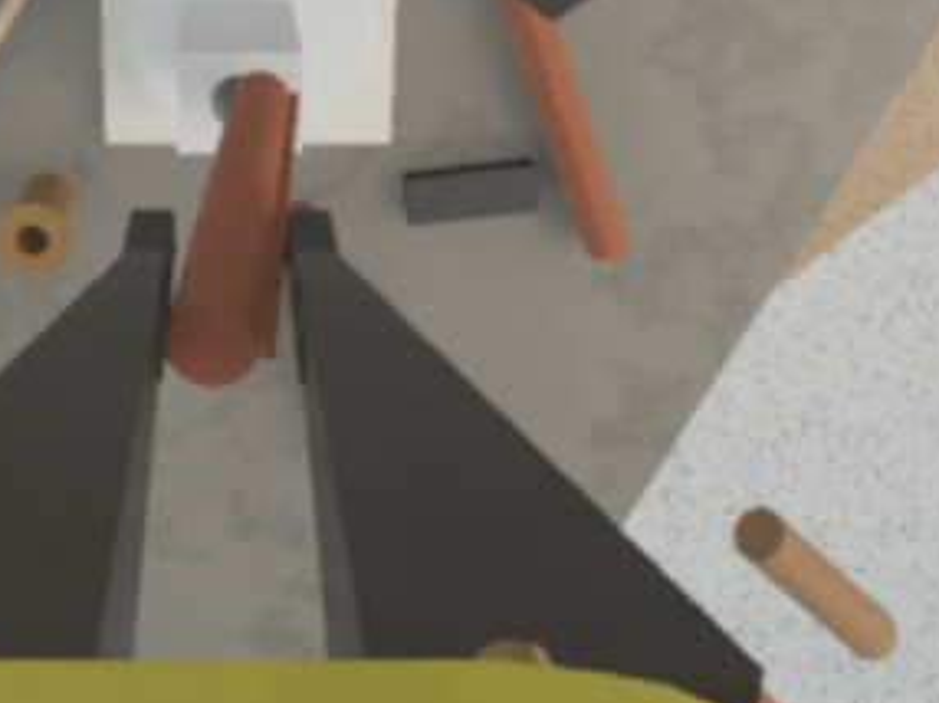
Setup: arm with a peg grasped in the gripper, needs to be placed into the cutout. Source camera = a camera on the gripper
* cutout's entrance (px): (239, 103)
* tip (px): (261, 96)
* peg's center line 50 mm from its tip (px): (238, 209)
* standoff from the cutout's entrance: 3.5 mm
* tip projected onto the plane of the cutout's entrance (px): (260, 91)
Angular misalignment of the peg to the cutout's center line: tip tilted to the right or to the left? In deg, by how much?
right, 6°
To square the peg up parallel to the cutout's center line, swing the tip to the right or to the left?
left
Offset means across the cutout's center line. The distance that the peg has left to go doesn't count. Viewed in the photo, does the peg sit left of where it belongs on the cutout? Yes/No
No
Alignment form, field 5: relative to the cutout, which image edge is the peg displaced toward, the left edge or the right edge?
Right edge
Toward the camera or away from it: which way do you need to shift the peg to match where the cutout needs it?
Away
